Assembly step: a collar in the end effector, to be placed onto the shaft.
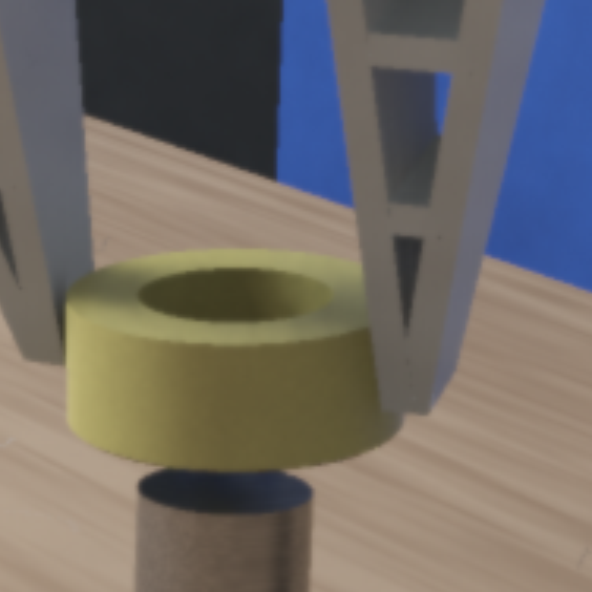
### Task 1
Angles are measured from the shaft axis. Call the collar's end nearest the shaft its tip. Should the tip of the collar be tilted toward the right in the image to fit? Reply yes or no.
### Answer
no

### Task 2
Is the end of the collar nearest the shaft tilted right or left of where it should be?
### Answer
right

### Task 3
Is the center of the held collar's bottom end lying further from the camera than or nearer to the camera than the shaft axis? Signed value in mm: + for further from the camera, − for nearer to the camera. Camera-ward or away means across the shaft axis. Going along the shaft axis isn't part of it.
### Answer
+1.9

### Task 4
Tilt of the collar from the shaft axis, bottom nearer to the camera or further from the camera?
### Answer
Further

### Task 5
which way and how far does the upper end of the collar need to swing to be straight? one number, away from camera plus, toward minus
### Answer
+2.4°
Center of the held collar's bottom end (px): x=235, y=418
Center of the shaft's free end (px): x=225, y=488
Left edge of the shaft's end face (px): x=136, y=485
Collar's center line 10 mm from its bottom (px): x=235, y=315
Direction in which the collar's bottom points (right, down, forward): [0.04, 0.95, 0.30]
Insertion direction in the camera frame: [0.01, 0.96, 0.27]

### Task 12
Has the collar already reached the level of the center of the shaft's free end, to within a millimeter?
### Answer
No
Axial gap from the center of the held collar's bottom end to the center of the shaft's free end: 6.2 mm
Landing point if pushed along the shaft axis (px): x=232, y=483
